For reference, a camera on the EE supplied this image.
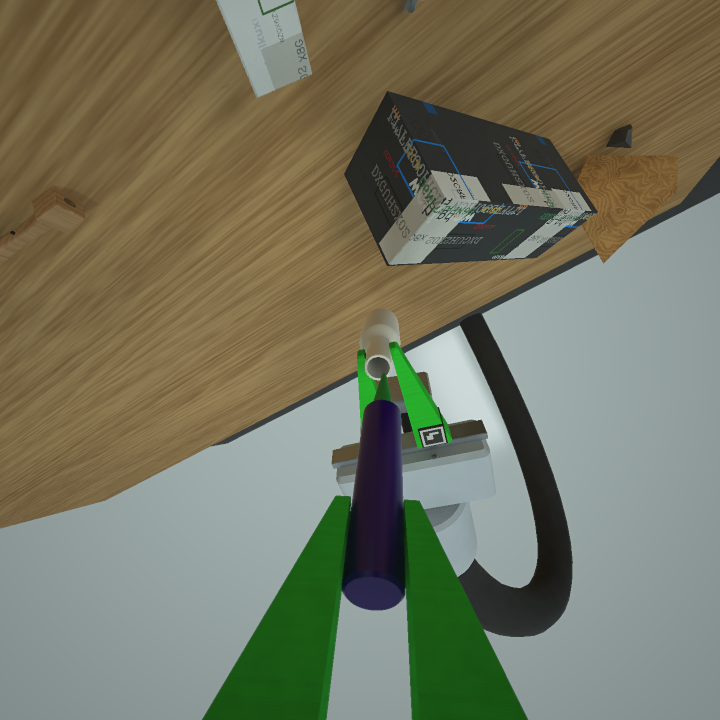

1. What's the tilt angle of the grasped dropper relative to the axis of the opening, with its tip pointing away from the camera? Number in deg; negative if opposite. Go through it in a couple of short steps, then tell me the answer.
Tip at x=384, y=374
50 mm back along its center line: x=380, y=437
If it were straight, that would be at x=383, y=423
The difference has a component of 14.2 px further from the camera
At about 2.19 px/mm, that's 14.2 / 2.19 = 6.5 mm
Its rear end leans asin(6.5 / 50) = 7° that way, so its tip points nearer to the camera
Answer: -7

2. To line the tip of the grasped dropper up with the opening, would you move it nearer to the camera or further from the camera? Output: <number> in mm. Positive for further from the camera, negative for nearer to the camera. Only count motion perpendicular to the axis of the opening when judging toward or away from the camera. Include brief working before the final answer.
Tip at x=384, y=374, opening at x=378, y=367
Gap along the axis ≈ 11.8 mm
Pushed straight in, it lands at x=384, y=366
Its miss has a component of 1.7 px nearer to the camera
Scale that way ≈ 1.69 px/mm
Offset = 1.7 / 1.69 = 1.0 mm
Answer: 1.0

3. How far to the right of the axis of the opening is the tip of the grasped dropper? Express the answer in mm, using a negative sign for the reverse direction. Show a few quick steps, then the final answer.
Tip at x=384, y=374, opening at x=378, y=367
Gap along the axis ≈ 11.8 mm
Pushed straight in, it lands at x=384, y=366
Its miss has a component of 5.9 px to the right
Scale that way ≈ 1.82 px/mm
Offset = 5.9 / 1.82 = 3.2 mm
Answer: 3.2
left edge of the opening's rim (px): x=366, y=367
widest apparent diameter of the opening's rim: 23 px
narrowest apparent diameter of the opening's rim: 21 px
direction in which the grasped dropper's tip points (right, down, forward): [0.08, -0.47, 0.88]
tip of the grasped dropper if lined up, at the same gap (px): x=377, y=376
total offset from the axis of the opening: 3.4 mm
